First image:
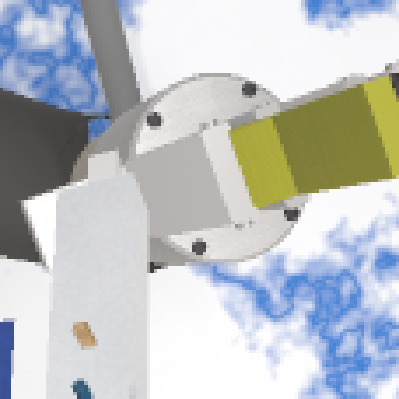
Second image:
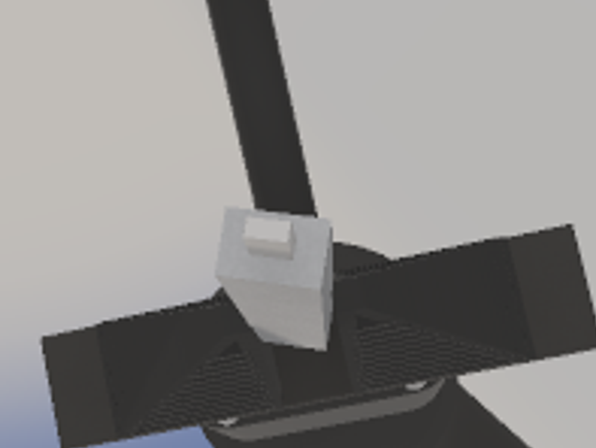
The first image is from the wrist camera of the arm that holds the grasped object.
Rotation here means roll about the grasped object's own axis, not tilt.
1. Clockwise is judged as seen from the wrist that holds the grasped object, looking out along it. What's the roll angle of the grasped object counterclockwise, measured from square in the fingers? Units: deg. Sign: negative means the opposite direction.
20
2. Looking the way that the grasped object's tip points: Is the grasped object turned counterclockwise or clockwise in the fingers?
counterclockwise
